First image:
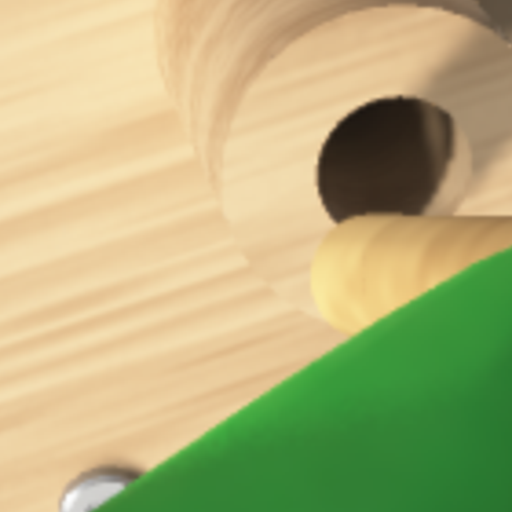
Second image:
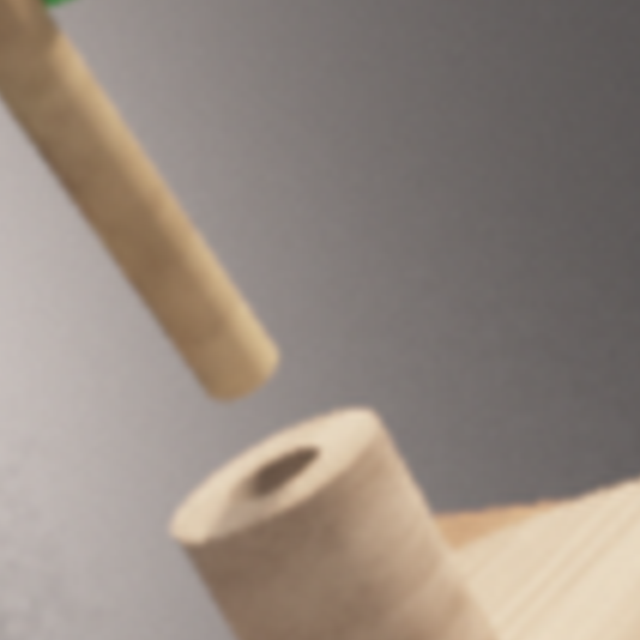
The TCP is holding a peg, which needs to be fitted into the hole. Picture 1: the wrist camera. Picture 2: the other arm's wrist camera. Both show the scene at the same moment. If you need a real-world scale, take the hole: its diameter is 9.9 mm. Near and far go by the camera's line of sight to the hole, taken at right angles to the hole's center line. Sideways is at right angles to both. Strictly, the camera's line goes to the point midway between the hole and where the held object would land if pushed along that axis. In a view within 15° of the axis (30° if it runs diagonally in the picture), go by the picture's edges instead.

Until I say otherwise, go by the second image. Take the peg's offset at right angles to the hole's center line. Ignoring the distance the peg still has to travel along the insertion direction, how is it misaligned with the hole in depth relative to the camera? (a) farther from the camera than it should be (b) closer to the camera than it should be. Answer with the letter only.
a
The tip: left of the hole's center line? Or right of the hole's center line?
Right
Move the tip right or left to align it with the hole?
Left
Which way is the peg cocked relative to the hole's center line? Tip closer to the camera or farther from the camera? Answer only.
Farther
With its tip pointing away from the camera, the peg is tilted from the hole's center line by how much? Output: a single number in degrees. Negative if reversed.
21
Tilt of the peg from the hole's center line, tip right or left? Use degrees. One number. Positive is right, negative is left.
4
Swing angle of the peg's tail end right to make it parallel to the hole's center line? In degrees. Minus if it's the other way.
4
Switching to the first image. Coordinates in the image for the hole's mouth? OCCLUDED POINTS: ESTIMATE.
(395, 171)
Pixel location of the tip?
(370, 277)
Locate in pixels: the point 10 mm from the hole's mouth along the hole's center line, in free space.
(429, 225)
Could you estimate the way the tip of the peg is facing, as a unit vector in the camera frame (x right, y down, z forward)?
[-0.51, -0.03, 0.86]
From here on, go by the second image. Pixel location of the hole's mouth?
(274, 474)
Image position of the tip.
(240, 371)
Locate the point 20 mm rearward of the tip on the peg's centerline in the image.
(135, 218)
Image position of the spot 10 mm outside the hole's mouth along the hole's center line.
(222, 383)
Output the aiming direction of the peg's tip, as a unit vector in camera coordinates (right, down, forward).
[0.45, 0.63, 0.63]
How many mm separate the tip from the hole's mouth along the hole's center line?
9.0 mm
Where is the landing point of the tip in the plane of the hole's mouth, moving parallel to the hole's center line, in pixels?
(286, 452)
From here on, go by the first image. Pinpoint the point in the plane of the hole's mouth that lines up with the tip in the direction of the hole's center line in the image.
(341, 226)
